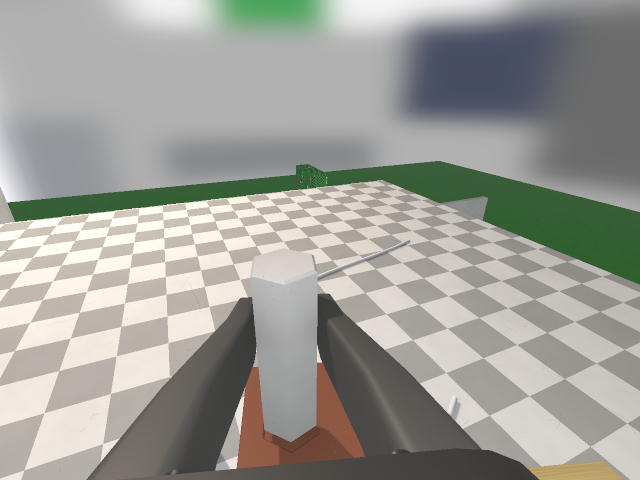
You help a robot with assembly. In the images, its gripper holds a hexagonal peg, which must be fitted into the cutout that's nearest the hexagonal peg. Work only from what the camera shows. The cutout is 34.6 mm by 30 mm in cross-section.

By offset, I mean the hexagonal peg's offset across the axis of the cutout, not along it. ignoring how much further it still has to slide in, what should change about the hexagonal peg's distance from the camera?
make it farther
